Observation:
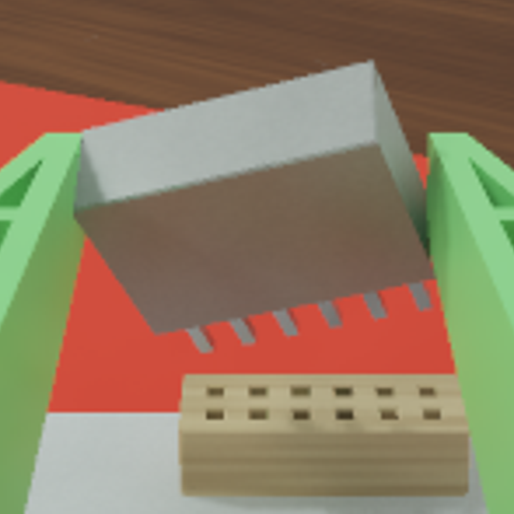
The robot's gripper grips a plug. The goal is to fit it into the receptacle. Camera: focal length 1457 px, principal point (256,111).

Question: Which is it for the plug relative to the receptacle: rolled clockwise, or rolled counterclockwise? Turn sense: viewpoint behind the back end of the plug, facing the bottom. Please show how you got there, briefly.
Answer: Across its bottom, its midline runs from (202,329) to (430,283)
Matched to the receptacle, that would run from (202,338) to (429,275)
So it's rolled about 5° clockwise
Answer: Clockwise
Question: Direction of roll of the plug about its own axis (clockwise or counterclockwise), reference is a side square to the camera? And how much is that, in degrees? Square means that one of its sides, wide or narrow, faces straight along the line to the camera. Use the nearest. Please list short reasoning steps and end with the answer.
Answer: Across its bottom, its midline runs from (202,329) to (430,283)
Square to the camera, that would run from (209,364) to (419,249)
So it's rolled about 22° clockwise
Answer: Clockwise, 22 degrees
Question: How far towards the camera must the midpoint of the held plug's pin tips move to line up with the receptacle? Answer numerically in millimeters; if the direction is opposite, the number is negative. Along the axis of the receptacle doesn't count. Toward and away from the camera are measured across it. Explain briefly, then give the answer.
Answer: Bottom at (314,307), receptacle at (322,401)
Gap along the axis ≈ 14.5 mm
Pushed straight in, it lands at (312,419)
Its miss has a component of 18.3 px closer to the camera
Scale that way ≈ 4.48 px/mm
Offset = 18.3 / 4.48 = 4.1 mm
Answer: -4.1
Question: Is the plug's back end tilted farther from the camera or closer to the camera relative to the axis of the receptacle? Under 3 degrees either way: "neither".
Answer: Closer
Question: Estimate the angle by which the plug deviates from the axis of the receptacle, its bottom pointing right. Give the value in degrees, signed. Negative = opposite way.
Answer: 18
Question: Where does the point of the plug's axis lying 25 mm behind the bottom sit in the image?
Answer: (238,167)
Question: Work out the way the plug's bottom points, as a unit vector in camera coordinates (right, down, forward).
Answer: [0.33, 0.66, 0.68]
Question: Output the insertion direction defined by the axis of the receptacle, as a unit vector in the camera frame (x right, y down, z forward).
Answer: [0.00, 0.94, 0.33]
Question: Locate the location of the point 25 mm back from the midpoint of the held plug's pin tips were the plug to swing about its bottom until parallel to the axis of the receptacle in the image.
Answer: (317,96)
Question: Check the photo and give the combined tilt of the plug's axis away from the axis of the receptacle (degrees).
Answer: 32 degrees
